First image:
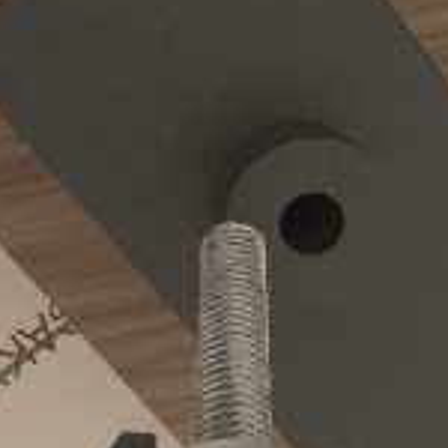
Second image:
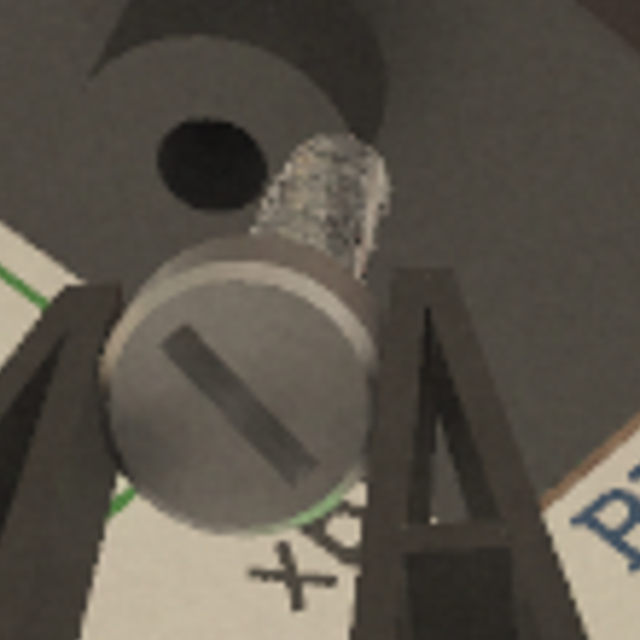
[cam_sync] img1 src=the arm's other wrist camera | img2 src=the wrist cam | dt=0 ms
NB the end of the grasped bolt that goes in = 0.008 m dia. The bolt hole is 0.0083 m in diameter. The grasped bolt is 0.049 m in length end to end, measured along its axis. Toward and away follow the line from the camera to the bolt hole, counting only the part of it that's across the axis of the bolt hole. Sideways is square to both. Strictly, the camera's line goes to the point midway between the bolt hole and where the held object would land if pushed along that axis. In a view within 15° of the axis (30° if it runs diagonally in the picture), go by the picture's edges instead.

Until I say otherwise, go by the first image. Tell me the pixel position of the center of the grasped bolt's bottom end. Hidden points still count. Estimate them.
(233, 247)

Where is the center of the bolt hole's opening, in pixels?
(312, 224)

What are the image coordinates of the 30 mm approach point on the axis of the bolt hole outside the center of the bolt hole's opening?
(367, 299)

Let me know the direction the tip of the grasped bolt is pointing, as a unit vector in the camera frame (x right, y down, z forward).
[0.04, -0.56, 0.83]

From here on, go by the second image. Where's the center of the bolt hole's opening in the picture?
(212, 166)

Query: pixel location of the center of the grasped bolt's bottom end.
(336, 186)

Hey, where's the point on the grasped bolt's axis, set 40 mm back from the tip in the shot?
(262, 353)

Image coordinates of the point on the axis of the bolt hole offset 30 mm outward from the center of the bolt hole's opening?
(111, 409)

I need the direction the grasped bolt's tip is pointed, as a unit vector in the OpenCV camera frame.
[-0.04, -0.18, 0.98]

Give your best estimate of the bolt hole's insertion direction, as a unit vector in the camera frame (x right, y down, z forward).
[0.05, -0.48, 0.88]

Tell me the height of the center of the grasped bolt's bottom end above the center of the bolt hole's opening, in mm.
6.5 mm

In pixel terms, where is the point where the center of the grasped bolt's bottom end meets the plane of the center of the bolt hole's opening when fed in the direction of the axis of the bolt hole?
(351, 140)

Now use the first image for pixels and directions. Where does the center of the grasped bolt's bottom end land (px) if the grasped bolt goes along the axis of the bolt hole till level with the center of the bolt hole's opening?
(226, 233)

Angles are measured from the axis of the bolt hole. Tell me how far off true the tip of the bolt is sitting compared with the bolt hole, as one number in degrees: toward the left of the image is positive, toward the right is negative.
-15°

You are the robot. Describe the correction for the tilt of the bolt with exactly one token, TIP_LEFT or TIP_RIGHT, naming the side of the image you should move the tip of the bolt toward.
TIP_LEFT

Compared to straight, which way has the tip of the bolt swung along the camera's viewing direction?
Toward the camera

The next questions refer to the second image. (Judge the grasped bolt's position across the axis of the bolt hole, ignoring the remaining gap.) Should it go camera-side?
No.

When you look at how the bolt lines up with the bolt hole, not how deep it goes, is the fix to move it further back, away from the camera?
Yes
